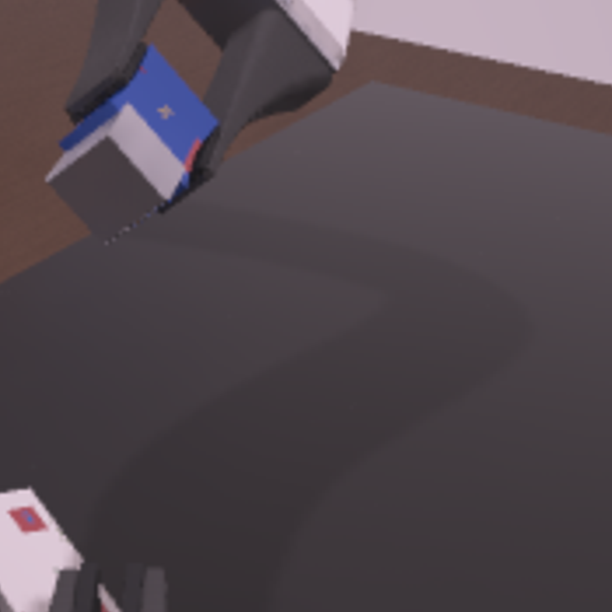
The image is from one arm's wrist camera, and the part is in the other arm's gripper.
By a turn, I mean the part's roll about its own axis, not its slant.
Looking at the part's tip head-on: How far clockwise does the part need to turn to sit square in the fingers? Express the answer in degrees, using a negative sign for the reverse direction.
0.0

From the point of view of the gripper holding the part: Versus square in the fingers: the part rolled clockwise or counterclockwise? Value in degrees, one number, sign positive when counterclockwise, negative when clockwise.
0.0
